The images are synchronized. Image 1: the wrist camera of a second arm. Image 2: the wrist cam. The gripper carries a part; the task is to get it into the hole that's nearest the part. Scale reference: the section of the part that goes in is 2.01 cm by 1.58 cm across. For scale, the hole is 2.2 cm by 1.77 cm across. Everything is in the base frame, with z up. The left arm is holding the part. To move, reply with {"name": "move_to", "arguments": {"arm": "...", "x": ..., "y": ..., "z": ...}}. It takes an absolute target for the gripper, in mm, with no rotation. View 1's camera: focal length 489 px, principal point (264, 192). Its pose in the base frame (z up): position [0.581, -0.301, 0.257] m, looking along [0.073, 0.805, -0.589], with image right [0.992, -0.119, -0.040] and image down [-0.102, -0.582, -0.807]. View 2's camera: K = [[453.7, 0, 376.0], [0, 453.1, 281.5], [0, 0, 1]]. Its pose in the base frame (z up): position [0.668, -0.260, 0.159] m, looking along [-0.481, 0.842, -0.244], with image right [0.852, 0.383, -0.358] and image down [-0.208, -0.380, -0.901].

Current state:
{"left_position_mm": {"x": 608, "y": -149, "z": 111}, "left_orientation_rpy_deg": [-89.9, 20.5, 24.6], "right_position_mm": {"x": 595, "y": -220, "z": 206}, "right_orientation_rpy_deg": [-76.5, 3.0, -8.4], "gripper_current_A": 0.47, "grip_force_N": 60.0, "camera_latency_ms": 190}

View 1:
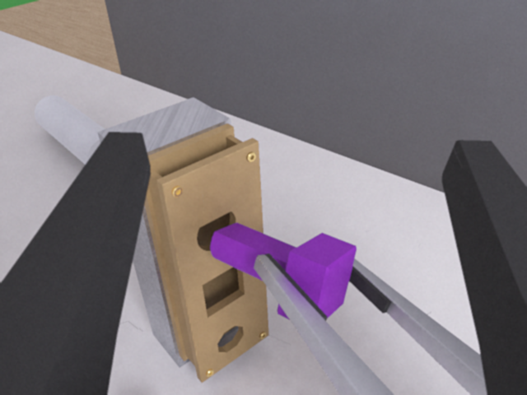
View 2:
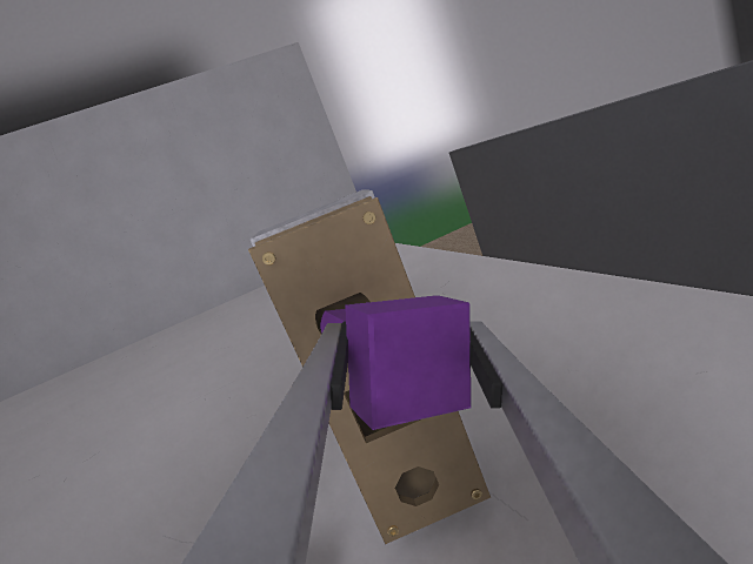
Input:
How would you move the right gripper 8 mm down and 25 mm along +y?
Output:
{"name": "move_to", "arguments": {"arm": "right", "x": 595, "y": -195, "z": 198}}
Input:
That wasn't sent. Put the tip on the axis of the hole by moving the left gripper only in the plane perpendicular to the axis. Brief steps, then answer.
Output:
Now at {"x": 608, "y": -149, "z": 111}
Move by {"x": 0, "y": 0, "z": 1}
x: 608 + 0 = 608
y: -149 + 0 = -149
z: 111 + 1 = 112
Final answer: {"name": "move_to", "arguments": {"arm": "left", "x": 608, "y": -149, "z": 112}}
